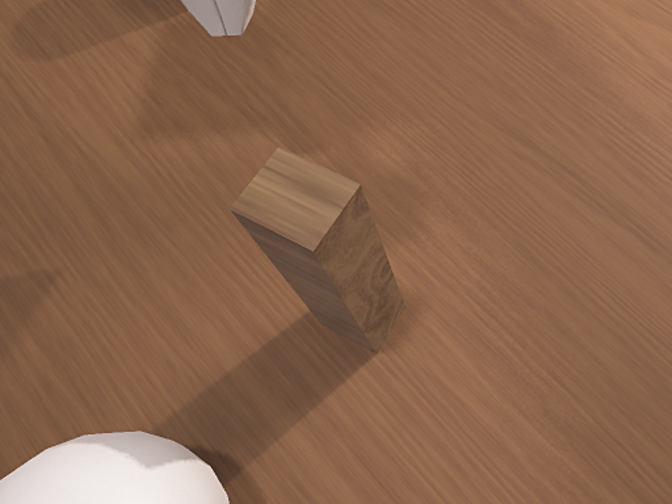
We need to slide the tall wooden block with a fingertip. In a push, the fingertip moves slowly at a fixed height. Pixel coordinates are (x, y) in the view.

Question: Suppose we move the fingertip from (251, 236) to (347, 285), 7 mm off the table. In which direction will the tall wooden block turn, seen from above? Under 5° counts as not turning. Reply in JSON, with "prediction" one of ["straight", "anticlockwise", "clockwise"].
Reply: {"prediction": "clockwise"}
